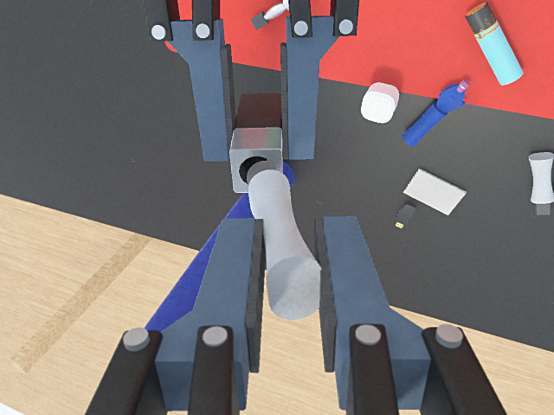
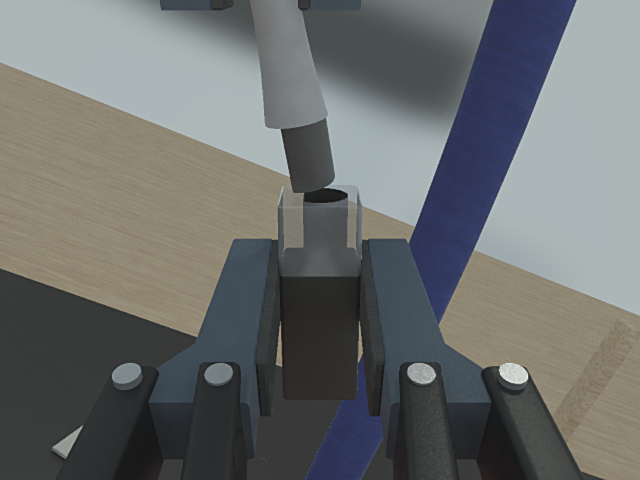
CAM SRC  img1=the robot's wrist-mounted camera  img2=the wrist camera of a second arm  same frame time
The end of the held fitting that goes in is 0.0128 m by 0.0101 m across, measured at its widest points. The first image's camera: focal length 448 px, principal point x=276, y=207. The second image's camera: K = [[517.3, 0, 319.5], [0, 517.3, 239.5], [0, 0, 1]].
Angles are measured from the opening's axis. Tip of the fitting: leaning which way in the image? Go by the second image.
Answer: Right

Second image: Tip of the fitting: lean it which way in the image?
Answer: Left

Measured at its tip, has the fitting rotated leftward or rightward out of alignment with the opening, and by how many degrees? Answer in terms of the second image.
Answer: Rightward, 9°

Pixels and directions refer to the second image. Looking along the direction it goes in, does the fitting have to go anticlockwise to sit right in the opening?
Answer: No

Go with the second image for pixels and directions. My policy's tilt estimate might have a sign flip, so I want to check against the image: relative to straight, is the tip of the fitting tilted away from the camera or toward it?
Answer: The tip is tilted away from the camera.

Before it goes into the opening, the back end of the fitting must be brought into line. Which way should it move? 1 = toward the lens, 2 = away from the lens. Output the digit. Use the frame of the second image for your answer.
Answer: 2

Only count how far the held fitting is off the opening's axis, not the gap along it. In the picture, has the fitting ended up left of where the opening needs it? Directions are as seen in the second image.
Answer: Yes

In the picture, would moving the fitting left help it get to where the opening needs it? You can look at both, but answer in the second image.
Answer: No

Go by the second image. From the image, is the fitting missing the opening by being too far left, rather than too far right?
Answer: Yes
